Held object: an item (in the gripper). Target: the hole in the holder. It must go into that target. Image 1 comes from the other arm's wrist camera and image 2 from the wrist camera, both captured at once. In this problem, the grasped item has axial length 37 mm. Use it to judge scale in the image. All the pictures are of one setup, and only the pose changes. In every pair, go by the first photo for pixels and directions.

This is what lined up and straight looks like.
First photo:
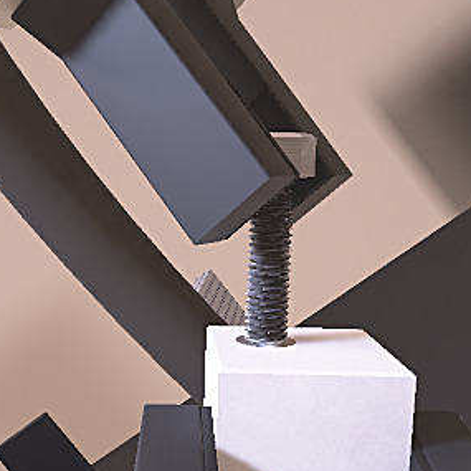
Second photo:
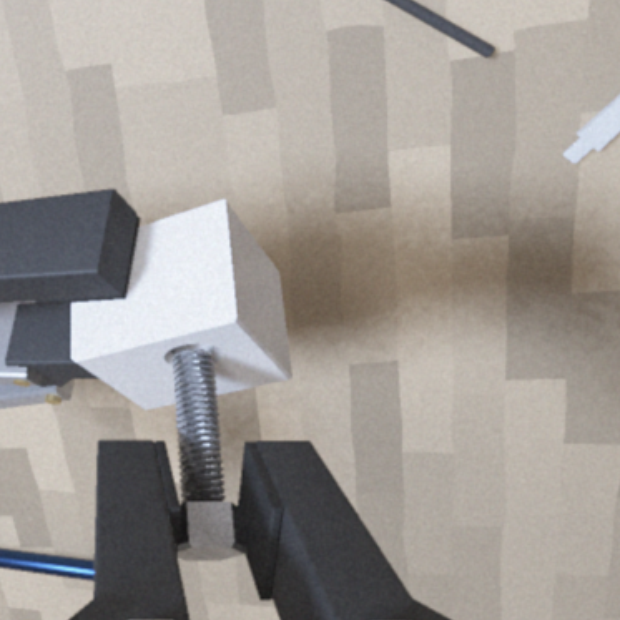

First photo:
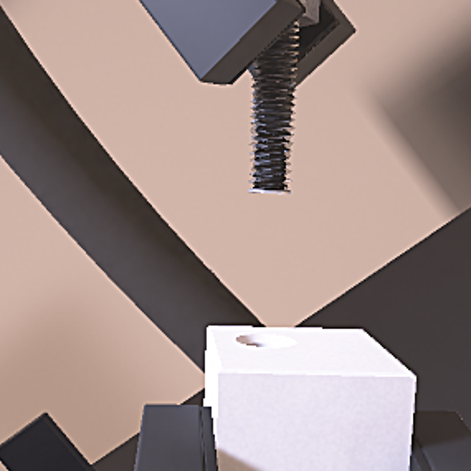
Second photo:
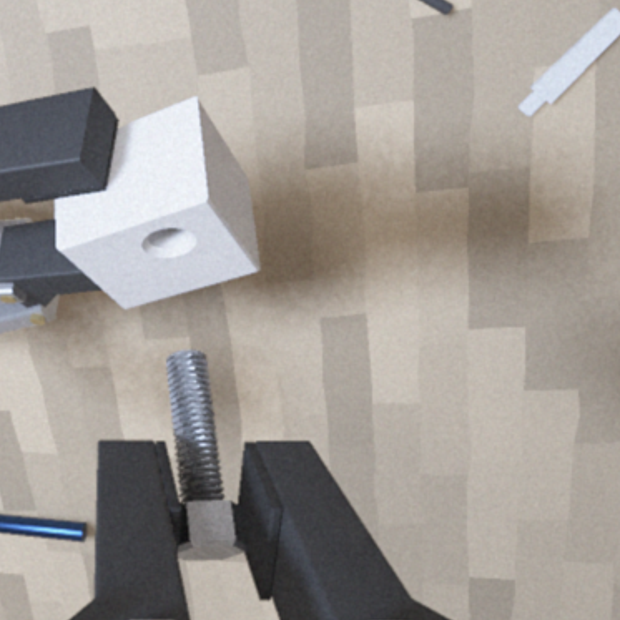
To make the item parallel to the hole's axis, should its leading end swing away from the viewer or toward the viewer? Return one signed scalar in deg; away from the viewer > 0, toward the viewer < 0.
1
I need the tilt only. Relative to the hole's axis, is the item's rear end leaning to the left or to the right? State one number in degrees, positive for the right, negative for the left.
0
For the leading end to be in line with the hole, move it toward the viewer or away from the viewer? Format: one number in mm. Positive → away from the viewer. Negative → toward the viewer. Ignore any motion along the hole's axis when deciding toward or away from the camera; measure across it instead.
-1.7
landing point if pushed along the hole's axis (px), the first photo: (262, 338)
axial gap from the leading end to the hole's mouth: 26.4 mm
